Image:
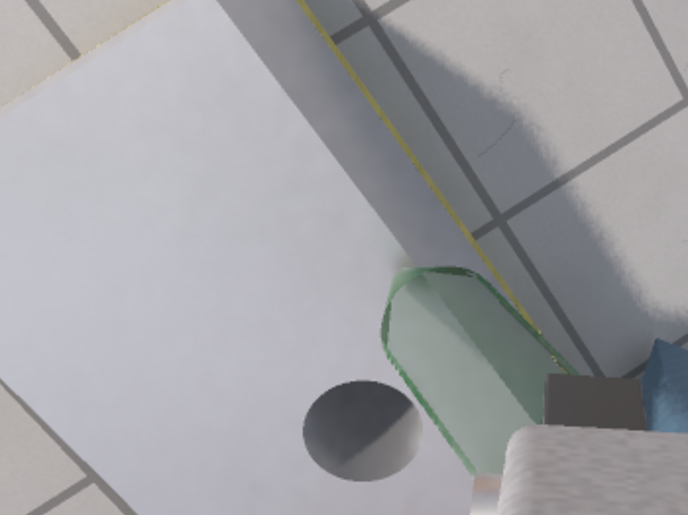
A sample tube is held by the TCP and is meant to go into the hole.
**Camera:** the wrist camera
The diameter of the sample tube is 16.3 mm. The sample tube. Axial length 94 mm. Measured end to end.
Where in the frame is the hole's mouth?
[363, 432]
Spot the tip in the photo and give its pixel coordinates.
[405, 280]
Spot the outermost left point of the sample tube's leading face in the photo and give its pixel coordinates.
[391, 281]
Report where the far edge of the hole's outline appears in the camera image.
[359, 481]
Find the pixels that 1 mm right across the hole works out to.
6.9
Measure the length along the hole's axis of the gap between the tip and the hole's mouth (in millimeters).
2 mm
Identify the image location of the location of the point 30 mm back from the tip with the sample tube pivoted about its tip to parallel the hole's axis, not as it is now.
[399, 380]
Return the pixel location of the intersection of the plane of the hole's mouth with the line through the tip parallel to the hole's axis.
[405, 276]
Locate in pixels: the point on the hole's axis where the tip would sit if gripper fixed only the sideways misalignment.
[363, 438]
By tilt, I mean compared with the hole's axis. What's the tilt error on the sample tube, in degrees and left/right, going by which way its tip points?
20° left
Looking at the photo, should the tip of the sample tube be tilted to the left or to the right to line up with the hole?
To the right.
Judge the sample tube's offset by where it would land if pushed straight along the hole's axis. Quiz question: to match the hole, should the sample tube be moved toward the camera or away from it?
Away from it
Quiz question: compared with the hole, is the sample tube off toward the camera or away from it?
Toward it
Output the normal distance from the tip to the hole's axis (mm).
26 mm
